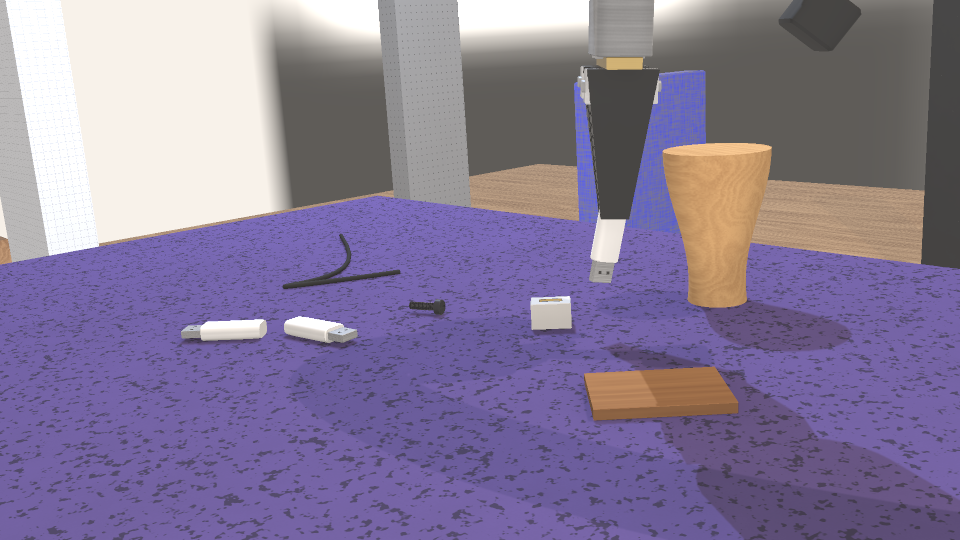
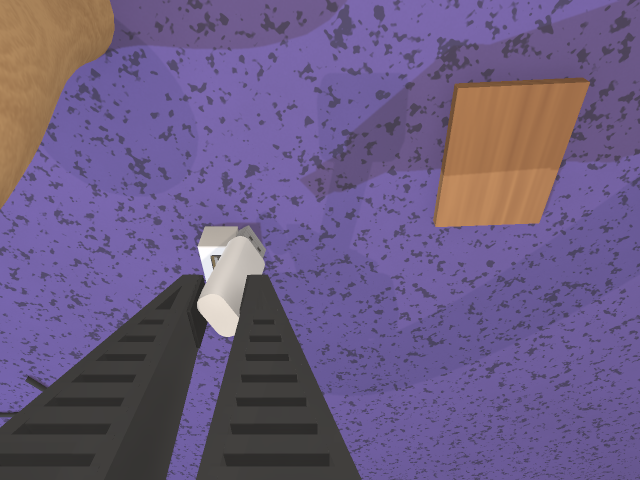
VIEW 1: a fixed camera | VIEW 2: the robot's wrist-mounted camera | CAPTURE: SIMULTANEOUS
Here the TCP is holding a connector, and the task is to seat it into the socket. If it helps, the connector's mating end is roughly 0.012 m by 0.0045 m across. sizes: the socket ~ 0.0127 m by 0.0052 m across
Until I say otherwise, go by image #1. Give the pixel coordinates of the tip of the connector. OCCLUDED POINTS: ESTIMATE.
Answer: (599, 281)
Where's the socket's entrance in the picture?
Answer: (550, 300)
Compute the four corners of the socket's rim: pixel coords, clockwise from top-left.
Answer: (539, 299), (561, 298), (561, 300), (539, 301)
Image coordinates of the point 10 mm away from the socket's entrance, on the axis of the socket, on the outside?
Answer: (549, 283)
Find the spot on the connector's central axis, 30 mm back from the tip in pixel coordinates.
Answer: (610, 228)
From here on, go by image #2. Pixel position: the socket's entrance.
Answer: (218, 266)
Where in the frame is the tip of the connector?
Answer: (252, 239)
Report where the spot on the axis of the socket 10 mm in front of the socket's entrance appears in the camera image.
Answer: (214, 282)
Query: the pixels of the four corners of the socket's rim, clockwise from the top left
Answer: (210, 255), (222, 255), (226, 276), (215, 276)
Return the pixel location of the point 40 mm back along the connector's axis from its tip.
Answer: (227, 299)
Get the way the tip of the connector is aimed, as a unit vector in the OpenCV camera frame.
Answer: [0.04, -0.44, 0.90]
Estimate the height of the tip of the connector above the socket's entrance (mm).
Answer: 14.9 mm
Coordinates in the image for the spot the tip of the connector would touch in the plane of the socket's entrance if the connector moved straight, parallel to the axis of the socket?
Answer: (257, 217)
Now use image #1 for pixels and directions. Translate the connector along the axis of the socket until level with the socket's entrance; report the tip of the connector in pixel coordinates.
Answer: (600, 307)
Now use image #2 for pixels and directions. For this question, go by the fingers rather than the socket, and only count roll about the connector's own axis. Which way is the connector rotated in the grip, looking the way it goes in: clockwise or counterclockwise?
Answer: counterclockwise
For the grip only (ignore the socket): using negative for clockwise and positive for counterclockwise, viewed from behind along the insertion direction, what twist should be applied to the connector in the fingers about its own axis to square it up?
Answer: -30°
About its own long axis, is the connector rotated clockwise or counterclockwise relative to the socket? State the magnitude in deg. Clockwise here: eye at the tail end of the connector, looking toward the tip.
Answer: counterclockwise, 31 deg
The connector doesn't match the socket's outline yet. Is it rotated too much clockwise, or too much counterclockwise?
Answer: It's rotated too much counterclockwise.
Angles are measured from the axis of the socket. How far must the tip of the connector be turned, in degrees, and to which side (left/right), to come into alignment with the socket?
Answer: 6 degrees, left
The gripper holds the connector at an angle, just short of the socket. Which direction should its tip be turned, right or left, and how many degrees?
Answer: Left, 6 degrees
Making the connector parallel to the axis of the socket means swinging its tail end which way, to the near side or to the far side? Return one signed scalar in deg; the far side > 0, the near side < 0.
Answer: +11
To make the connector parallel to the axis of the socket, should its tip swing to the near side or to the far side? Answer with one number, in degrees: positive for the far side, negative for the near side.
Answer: -11
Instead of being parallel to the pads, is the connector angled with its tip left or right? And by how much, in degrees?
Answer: right, 3 deg
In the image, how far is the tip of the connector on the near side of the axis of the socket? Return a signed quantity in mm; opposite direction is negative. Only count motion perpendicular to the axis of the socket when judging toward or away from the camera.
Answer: +32.3
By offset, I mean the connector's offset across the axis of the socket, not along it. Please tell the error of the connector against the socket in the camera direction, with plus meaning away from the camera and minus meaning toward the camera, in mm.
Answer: -32.3 mm
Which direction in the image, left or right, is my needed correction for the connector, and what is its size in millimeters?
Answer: Left, 10.8 mm
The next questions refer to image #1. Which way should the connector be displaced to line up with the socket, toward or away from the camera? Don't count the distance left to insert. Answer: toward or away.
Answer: away
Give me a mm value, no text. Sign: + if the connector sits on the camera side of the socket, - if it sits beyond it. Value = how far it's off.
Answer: 19.6
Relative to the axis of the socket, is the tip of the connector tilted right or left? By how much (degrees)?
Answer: left, 13 deg
